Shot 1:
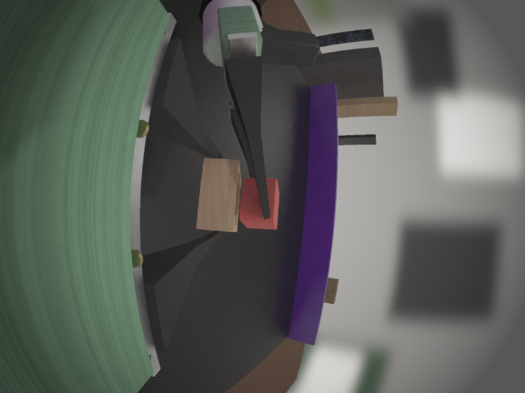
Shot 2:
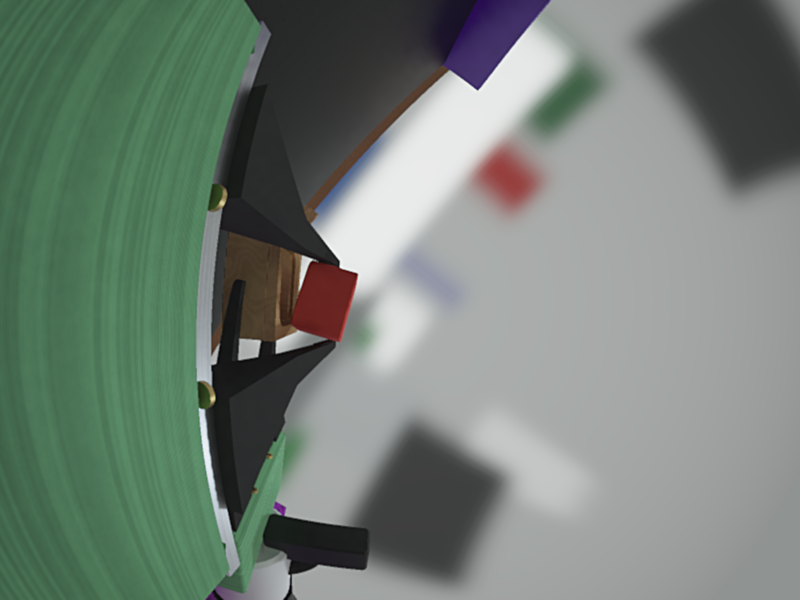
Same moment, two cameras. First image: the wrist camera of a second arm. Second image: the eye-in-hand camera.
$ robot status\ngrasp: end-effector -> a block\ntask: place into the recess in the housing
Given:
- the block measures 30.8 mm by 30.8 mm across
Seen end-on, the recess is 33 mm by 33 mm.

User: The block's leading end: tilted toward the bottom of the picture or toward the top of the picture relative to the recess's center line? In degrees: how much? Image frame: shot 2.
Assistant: up, 12°
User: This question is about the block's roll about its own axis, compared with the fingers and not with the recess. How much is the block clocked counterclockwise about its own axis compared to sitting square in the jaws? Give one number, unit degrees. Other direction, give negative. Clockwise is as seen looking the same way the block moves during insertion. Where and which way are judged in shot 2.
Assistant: -11
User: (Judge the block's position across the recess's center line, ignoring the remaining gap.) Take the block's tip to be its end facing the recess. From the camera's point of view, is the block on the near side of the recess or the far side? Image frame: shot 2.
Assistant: The far side.
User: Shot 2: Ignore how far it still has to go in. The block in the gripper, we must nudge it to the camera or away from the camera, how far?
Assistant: To the camera, 2.7 mm.
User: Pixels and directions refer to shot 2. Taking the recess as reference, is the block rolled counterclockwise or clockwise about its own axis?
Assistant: clockwise
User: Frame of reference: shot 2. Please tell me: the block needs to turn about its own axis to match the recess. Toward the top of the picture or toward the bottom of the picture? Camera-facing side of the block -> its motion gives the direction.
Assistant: down
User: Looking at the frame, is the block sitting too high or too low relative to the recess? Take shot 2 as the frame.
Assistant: Too low
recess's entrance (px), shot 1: (237, 200)
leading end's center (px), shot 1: (245, 203)
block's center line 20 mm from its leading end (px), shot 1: (273, 205)
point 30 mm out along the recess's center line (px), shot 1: (277, 203)
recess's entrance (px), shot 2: (290, 285)
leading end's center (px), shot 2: (303, 296)
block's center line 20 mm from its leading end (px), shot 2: (344, 308)
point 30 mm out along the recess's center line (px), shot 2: (353, 288)
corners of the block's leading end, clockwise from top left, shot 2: (310, 258), (315, 276), (298, 330), (289, 322)
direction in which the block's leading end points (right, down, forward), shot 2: [-0.95, -0.27, -0.12]
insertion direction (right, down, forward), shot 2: [-0.99, -0.06, -0.13]
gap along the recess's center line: 6.3 mm
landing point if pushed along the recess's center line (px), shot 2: (291, 296)
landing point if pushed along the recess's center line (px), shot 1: (237, 203)
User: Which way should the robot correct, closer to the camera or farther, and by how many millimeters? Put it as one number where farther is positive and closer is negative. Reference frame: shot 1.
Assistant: +5.3 mm
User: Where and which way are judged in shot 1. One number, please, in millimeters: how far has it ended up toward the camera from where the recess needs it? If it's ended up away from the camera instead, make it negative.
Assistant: +5.3 mm
